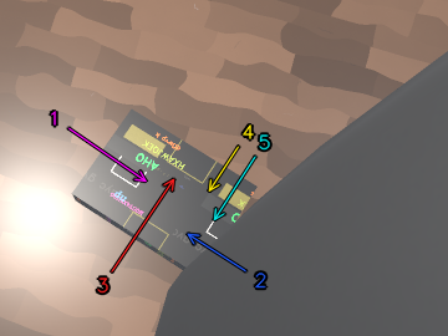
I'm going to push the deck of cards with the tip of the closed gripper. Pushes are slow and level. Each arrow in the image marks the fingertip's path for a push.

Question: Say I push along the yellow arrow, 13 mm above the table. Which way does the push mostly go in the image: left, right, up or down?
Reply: down

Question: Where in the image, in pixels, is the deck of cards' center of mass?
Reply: (164, 193)

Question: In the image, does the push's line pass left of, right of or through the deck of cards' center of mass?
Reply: Right of it

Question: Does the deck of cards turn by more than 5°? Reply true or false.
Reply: true
